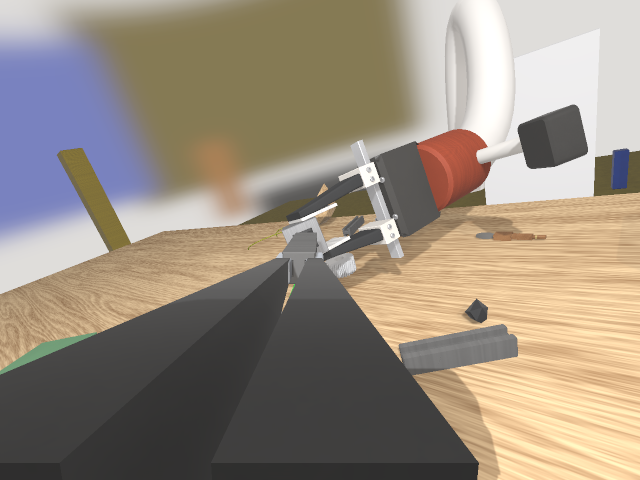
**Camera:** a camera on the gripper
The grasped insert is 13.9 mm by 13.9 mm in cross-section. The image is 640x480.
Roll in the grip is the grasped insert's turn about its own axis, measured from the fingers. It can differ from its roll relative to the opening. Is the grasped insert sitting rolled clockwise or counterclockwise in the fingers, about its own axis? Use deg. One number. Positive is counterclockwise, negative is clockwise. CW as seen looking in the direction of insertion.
0
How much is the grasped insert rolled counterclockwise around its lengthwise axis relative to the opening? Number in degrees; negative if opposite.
-22
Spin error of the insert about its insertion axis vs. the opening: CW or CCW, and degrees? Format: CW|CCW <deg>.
CW 22
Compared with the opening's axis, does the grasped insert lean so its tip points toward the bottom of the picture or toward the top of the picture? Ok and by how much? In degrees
1° up
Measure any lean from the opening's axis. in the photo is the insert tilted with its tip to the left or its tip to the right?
right
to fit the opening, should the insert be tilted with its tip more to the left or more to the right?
left
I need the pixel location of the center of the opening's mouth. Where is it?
[305, 240]
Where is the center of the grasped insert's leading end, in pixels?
[306, 242]
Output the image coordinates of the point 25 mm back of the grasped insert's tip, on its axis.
[304, 249]
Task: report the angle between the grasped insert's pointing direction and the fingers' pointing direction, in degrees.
0
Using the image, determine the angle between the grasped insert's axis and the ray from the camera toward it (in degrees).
9
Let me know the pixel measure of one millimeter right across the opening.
1.4
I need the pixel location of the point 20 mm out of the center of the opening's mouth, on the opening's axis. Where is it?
[307, 245]
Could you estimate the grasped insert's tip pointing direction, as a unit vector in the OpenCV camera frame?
[0.00, -0.15, 0.99]
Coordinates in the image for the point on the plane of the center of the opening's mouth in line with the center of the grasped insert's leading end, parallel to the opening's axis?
[305, 240]
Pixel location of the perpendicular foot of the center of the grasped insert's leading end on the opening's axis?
[306, 242]
